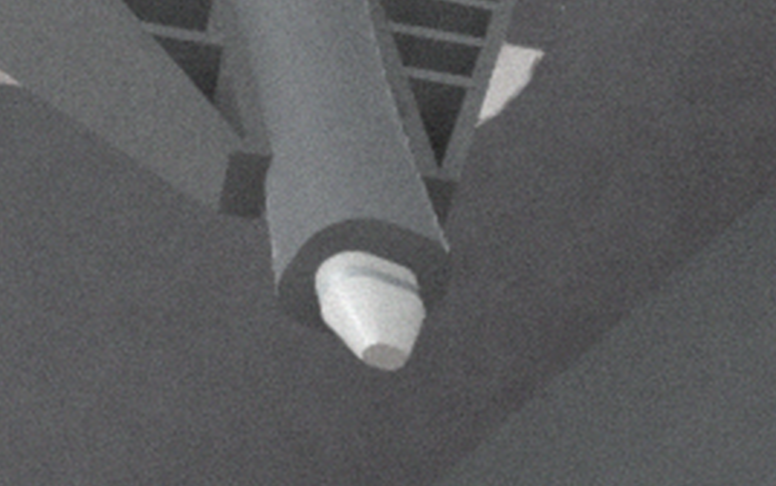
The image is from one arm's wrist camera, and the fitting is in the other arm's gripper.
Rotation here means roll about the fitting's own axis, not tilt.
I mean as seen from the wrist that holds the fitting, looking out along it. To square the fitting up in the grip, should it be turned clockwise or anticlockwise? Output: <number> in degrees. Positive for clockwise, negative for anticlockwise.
15
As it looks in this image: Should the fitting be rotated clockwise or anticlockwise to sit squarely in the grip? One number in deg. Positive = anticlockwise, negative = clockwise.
15
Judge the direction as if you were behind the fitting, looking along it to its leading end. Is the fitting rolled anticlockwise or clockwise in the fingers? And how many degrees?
Anticlockwise, 15°
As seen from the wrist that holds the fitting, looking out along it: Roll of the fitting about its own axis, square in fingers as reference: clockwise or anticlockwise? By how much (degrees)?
Anticlockwise, 15°
